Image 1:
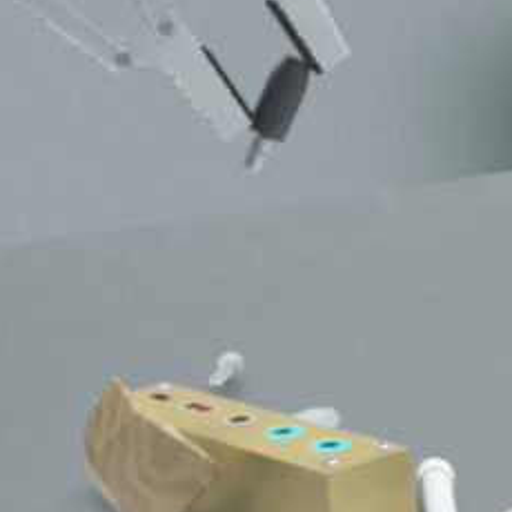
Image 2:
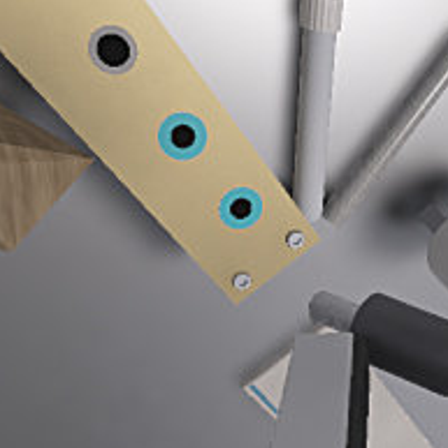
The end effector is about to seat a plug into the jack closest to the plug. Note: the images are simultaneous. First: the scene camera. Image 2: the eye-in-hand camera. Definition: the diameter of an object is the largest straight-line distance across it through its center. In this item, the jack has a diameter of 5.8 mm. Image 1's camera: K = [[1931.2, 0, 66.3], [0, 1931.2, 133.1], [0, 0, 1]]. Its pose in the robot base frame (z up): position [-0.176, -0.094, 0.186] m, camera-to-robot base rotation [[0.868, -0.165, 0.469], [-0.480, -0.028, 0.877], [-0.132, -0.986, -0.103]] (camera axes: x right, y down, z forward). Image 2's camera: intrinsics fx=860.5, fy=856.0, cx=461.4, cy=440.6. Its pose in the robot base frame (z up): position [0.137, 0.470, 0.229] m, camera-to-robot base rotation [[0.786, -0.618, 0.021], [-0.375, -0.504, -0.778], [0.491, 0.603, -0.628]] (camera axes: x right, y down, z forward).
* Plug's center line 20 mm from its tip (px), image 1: [277, 106]
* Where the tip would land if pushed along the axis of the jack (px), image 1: [282, 430]
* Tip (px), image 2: [315, 304]
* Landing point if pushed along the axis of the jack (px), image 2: [181, 130]
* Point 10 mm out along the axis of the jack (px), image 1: [278, 399]
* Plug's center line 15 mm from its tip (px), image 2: [388, 334]
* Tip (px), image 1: [249, 168]
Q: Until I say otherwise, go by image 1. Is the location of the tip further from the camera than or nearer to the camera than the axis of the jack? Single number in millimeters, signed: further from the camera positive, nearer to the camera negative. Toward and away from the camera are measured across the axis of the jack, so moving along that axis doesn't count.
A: 1.3
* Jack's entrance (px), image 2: [182, 136]
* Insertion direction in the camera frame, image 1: [0.13, 0.99, 0.10]
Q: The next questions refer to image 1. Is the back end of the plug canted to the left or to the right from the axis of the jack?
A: Right
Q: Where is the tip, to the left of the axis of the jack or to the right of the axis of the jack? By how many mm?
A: 0.1 mm left
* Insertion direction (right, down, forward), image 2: [-0.49, -0.60, 0.63]
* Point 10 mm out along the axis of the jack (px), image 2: [195, 153]
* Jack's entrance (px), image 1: [282, 431]
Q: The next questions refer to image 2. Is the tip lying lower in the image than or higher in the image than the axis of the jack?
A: Higher
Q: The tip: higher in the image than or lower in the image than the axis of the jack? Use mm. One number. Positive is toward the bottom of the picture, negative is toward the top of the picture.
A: -1.3
